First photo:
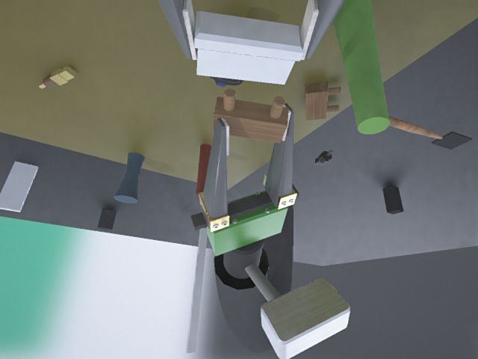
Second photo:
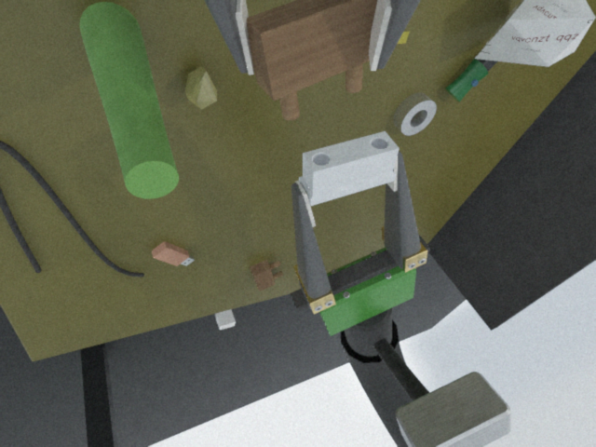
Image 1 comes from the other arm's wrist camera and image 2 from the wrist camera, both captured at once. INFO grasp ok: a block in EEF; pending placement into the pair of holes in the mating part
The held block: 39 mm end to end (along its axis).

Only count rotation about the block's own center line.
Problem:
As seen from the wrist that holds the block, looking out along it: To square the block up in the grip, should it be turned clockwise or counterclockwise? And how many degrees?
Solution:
Clockwise, 28.2°
